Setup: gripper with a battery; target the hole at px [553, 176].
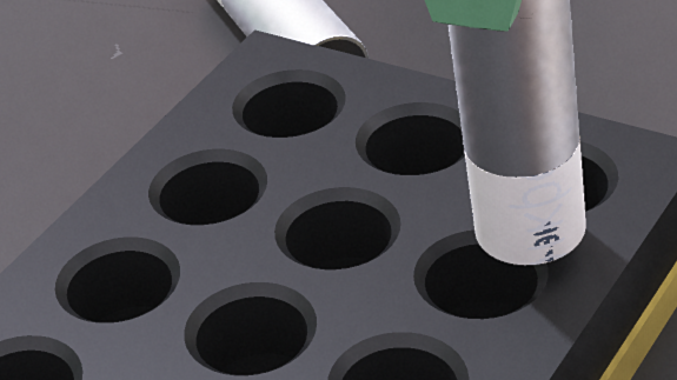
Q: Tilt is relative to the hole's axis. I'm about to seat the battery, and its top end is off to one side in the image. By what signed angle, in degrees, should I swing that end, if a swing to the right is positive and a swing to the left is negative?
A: 2°
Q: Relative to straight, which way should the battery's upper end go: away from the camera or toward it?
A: Its upper end should go away from the camera.
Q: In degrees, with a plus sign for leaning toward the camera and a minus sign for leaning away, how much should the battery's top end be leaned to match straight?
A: -3°
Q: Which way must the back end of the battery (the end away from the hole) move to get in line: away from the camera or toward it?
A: Away from the camera
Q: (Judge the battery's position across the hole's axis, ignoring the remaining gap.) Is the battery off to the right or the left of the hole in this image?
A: The left
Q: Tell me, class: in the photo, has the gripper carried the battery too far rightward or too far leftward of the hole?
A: It has carried it too far leftward.
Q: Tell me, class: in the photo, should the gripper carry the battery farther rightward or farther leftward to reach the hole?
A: It should carry it farther rightward.
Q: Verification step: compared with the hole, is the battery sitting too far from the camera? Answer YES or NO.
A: NO
